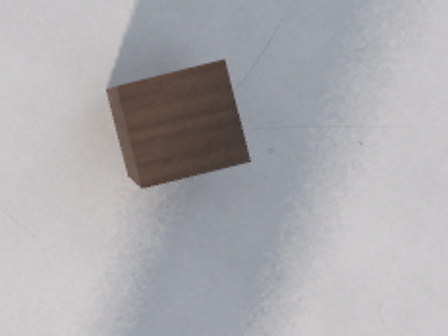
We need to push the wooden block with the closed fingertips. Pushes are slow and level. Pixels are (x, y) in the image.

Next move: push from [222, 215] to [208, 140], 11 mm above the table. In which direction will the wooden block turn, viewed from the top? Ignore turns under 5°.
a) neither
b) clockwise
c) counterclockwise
c
